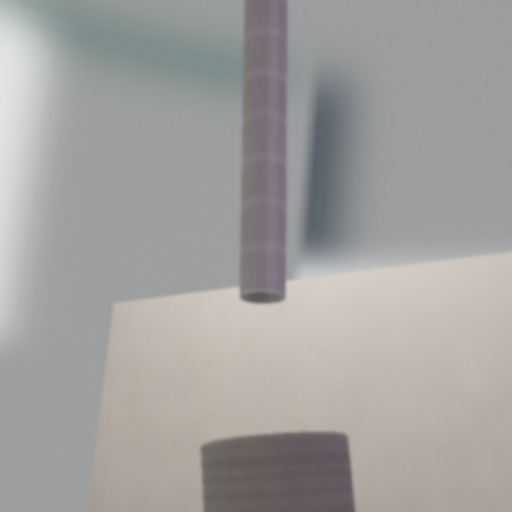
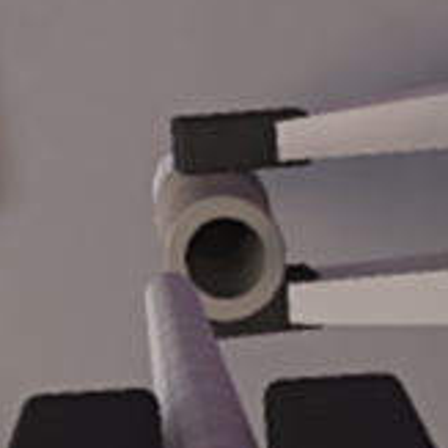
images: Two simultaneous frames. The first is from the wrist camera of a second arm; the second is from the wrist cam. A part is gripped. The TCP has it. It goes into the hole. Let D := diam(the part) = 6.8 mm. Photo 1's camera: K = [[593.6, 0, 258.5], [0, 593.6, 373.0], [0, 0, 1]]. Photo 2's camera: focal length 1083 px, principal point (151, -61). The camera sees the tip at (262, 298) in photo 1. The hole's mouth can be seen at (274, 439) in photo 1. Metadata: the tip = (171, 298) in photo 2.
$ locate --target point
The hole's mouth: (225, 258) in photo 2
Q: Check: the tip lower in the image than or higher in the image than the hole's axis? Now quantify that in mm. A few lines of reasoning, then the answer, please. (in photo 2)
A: Tip at (171, 298), hole at (225, 258)
Gap along the axis ≈ 21.2 mm
Pushed straight in, it lands at (169, 262)
Its miss has a component of 4.8 px toward the bottom of the picture
Scale that way ≈ 6.79 px/mm
Offset = 4.8 / 6.79 = 0.7 mm
So: 0.7 mm lower

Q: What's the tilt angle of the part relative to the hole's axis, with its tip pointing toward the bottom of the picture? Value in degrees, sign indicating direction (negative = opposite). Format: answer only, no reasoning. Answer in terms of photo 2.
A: 5

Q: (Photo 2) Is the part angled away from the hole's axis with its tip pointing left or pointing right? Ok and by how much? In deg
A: 2 deg left

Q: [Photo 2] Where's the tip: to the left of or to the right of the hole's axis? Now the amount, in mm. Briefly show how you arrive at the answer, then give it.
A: Tip at (171, 298), hole at (225, 258)
Gap along the axis ≈ 21.2 mm
Pushed straight in, it lands at (169, 262)
Its miss has a component of 55.8 px left
Scale that way ≈ 6.66 px/mm
Offset = 55.8 / 6.66 = 8.4 mm
So: 8.4 mm left
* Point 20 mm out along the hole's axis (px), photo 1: (263, 286)
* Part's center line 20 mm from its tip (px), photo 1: (264, 169)
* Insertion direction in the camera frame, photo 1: [0.07, 0.98, -0.19]
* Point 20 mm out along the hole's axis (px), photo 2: (234, 290)
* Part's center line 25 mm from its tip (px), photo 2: (181, 337)
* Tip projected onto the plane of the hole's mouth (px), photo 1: (273, 444)

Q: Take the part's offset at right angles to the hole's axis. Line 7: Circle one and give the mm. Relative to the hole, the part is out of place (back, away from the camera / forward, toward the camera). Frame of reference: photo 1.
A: Back, away from the camera, 8.4 mm

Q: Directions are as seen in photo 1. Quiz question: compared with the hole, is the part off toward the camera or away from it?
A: Away from it
